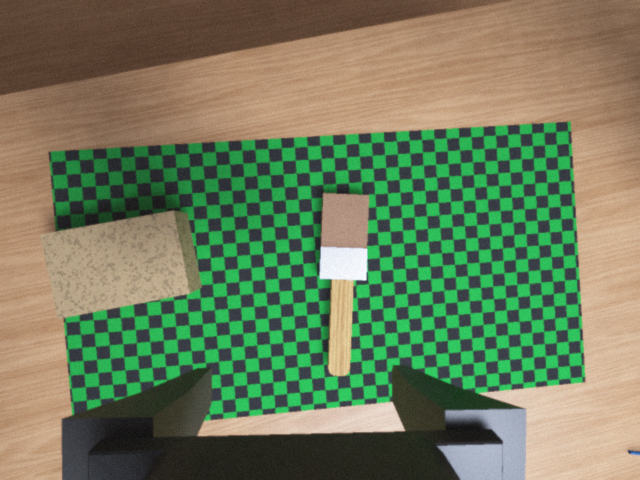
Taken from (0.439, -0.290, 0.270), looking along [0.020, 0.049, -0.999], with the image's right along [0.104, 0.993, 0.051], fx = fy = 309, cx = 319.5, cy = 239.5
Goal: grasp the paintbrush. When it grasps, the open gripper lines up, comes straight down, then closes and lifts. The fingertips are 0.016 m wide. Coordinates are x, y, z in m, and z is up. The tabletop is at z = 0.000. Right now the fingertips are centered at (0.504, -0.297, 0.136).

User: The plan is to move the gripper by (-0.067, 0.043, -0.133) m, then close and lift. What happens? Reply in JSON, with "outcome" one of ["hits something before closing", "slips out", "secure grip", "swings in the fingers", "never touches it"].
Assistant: {"outcome": "secure grip"}

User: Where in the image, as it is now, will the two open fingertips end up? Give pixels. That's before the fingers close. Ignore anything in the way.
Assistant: (299, 227) and (389, 228)
